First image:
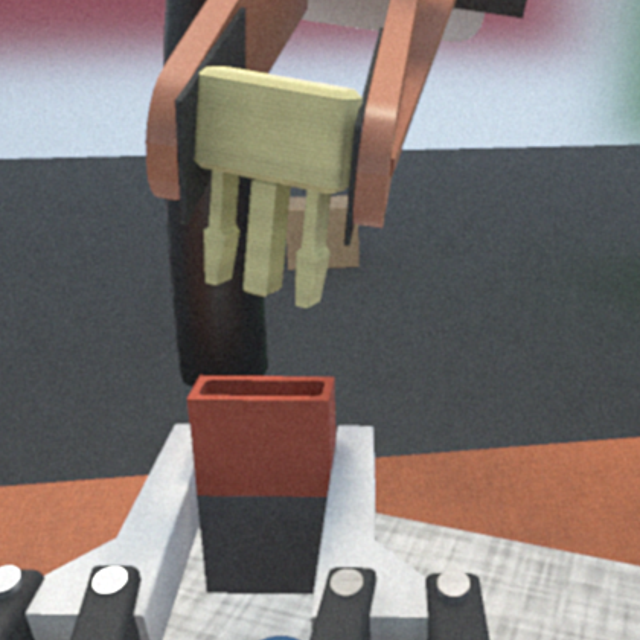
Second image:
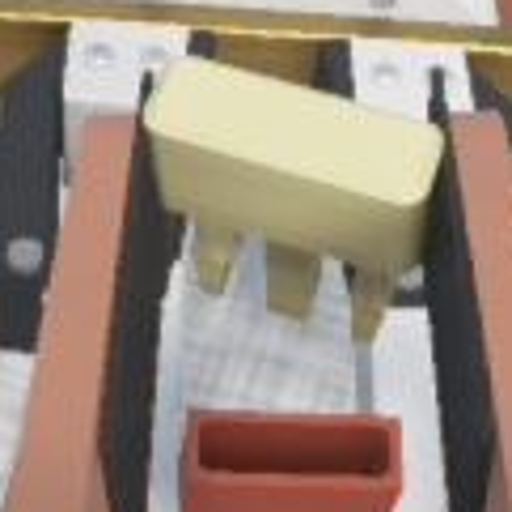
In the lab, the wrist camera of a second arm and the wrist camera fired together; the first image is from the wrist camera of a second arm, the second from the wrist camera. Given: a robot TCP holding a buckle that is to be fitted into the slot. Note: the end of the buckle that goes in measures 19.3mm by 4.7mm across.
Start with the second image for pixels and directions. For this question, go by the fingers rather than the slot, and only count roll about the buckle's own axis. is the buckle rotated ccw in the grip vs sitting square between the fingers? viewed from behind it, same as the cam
no

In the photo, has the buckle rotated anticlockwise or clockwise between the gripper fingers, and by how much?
It has rotated 19° clockwise between the fingers.

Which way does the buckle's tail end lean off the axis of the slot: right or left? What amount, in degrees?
6° left

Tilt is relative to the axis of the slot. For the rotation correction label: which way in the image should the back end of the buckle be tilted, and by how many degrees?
Right, 6°

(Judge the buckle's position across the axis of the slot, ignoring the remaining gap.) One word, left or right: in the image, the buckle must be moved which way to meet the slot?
right

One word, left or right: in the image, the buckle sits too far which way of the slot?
left

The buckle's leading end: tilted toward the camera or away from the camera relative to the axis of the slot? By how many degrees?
5° away

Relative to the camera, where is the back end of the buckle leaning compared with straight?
Toward the camera

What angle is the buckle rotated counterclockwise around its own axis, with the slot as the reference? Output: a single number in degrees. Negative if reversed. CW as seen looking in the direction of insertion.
-19

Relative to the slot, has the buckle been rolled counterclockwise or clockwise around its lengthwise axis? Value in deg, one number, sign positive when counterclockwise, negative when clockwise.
-19

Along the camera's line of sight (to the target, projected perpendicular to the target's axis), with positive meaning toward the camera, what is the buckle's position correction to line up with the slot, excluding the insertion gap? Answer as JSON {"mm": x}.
{"mm": 6.3}

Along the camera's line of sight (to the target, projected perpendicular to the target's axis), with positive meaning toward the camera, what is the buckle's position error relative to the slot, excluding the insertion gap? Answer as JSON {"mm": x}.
{"mm": -6.3}
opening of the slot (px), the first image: (262, 387)
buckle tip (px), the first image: (262, 291)
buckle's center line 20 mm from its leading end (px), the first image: (273, 160)
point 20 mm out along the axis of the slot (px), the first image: (255, 275)
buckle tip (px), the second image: (294, 298)
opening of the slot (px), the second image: (295, 448)
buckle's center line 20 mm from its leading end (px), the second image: (293, 195)
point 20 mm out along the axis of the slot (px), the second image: (321, 368)
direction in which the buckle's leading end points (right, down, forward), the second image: [-0.02, 0.55, 0.83]
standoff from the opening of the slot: 20.1 mm
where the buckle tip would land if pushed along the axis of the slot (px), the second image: (271, 385)
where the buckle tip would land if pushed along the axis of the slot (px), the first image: (269, 408)

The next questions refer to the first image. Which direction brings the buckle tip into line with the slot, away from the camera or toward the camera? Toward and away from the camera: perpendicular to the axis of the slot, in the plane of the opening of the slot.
away

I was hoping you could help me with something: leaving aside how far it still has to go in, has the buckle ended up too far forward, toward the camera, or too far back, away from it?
forward
